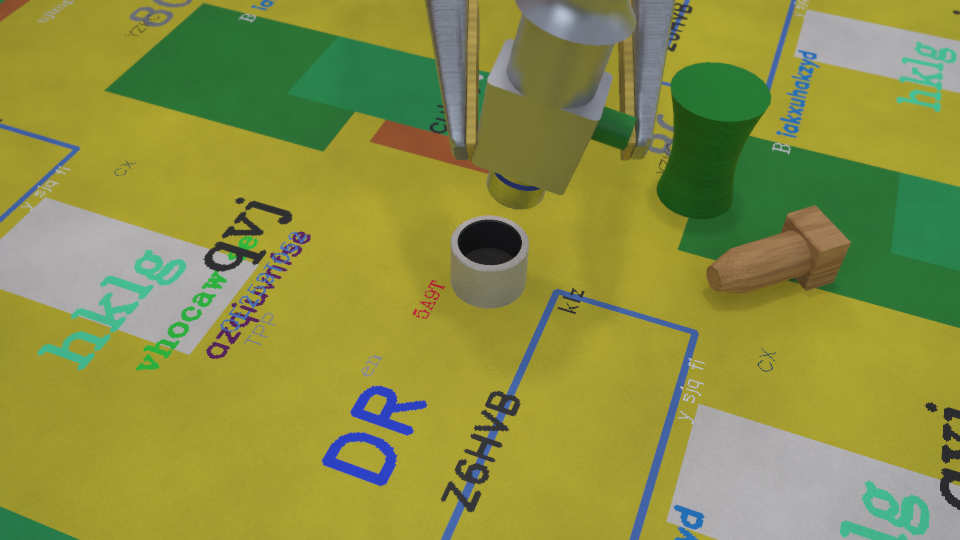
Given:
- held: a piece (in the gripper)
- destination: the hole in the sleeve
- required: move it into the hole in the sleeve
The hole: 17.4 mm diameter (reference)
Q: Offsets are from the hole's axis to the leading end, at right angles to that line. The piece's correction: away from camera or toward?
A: Toward the camera.
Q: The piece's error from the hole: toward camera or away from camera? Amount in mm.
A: Away from camera, 1 mm.
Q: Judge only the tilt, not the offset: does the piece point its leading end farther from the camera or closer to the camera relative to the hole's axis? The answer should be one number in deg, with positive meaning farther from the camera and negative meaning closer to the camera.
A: 1
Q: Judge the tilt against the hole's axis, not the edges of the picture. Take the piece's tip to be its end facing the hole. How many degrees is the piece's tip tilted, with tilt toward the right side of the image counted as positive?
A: -11°
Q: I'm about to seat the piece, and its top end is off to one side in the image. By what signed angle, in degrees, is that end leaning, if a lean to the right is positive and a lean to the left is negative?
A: 11°
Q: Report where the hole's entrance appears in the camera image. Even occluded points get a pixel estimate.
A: (489, 241)
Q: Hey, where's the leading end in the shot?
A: (514, 189)
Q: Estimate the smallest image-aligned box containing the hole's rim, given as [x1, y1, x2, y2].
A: [459, 220, 520, 264]
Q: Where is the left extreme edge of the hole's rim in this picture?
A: (459, 240)
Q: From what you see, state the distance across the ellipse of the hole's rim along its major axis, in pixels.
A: 61 px
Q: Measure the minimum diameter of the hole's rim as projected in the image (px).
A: 43 px
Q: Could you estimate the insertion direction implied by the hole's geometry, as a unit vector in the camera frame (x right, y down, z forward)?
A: [-0.02, 0.68, 0.73]
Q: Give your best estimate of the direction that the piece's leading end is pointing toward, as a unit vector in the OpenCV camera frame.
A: [-0.21, 0.65, 0.73]
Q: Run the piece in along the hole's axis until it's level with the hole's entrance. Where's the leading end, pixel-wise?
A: (511, 239)
